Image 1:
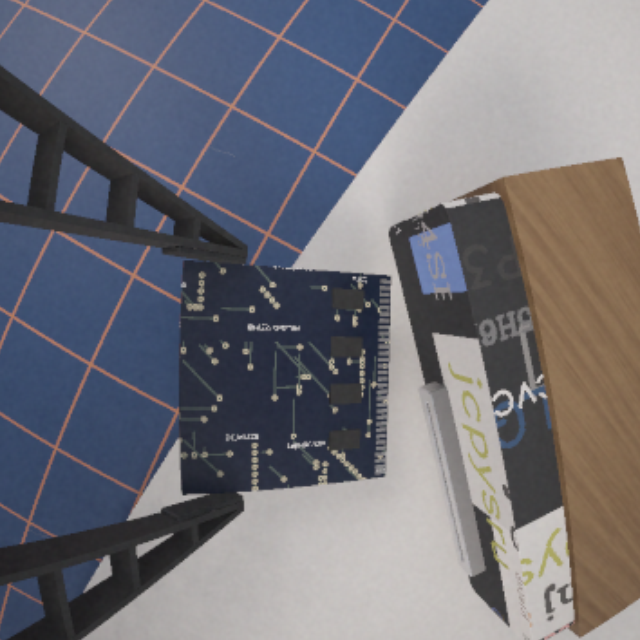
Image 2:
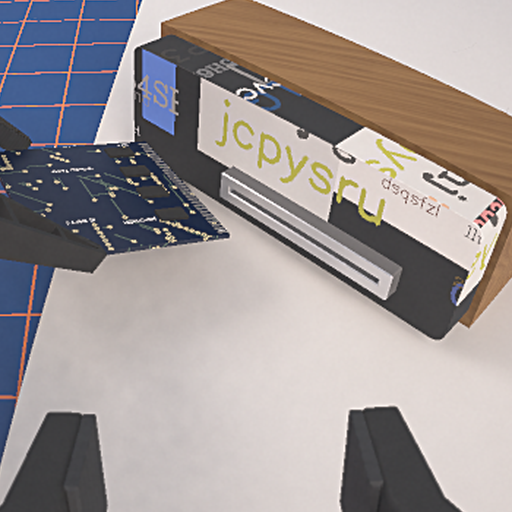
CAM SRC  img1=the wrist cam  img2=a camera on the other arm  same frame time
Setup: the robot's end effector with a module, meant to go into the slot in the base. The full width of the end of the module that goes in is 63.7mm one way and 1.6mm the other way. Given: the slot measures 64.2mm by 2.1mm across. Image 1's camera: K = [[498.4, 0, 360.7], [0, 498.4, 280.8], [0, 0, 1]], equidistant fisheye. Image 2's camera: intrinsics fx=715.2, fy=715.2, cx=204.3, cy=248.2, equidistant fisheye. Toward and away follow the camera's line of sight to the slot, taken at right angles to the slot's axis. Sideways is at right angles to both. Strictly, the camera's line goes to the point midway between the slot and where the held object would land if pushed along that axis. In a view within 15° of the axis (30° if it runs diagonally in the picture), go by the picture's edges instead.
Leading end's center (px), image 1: [387, 378]
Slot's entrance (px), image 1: [446, 488]
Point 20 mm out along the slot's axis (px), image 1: [391, 509]
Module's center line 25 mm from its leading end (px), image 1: [312, 380]
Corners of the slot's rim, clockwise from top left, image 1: [425, 403], [427, 405], [463, 561], [461, 559]
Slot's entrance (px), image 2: [299, 233]
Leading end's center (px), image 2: [184, 185]
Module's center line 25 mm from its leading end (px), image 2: [120, 191]
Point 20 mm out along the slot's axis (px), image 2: [260, 261]
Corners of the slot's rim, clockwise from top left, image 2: [230, 188], [376, 278], [375, 283], [230, 193]
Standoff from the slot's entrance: 0.011 m
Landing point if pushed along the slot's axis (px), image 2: [205, 173]
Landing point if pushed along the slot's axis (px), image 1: [419, 368]
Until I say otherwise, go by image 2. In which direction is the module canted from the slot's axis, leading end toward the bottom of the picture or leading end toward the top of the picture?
Down
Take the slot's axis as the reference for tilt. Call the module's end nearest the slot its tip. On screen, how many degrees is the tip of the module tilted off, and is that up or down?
21.0°, down
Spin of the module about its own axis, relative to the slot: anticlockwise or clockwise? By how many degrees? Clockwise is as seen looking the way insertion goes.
0.0°
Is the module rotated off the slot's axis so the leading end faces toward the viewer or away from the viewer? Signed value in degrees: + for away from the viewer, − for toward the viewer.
-0.4
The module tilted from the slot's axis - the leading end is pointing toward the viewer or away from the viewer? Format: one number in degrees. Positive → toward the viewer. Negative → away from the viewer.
0.4
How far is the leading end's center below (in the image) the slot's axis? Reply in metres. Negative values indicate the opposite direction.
-0.035
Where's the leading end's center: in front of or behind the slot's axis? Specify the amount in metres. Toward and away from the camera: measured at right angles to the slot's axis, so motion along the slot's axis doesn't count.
0.026 m behind
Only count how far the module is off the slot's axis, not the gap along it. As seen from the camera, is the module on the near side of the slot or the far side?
far
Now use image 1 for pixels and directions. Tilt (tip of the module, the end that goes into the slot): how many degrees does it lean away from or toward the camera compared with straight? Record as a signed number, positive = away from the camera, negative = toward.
18.0°
